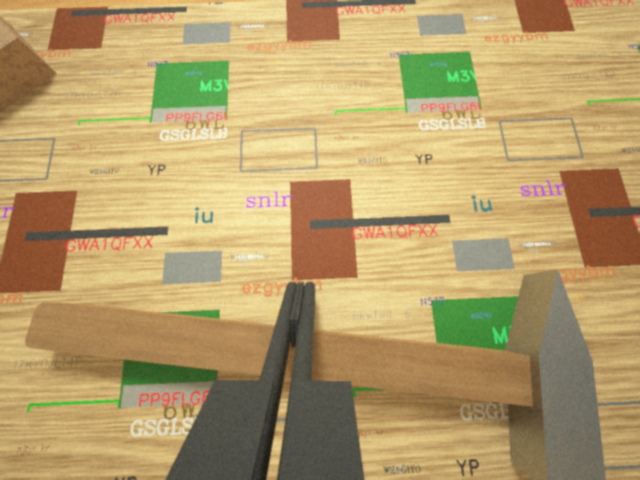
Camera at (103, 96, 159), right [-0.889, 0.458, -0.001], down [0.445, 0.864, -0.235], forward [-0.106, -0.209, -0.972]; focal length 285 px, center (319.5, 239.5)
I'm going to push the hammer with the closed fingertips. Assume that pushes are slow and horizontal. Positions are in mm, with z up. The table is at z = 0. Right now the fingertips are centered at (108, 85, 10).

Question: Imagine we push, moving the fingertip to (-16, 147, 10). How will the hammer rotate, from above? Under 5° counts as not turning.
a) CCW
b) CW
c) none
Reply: b

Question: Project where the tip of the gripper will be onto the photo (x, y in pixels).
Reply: (570, 290)

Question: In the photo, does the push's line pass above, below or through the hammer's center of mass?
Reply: Above it
